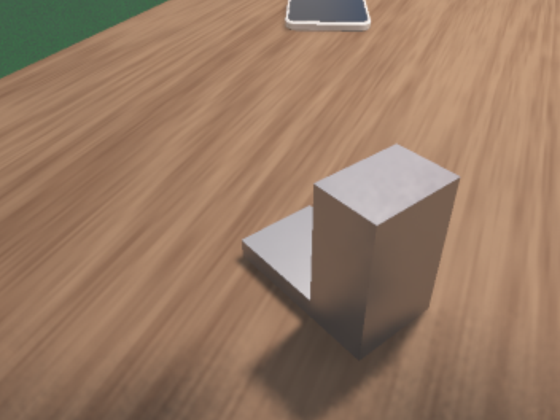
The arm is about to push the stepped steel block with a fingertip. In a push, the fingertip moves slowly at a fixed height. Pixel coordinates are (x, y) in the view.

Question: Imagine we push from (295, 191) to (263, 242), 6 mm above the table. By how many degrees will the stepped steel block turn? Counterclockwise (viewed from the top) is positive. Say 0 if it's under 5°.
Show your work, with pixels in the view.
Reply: In the view, it goes mostly down.
The center of mass is at (362, 253). Projected to the push's height, it's at (358, 291).
The push's line passes left of the center of mass.
Pushing down, left of the center of mass, turns it counterclockwise.
Answer: 17
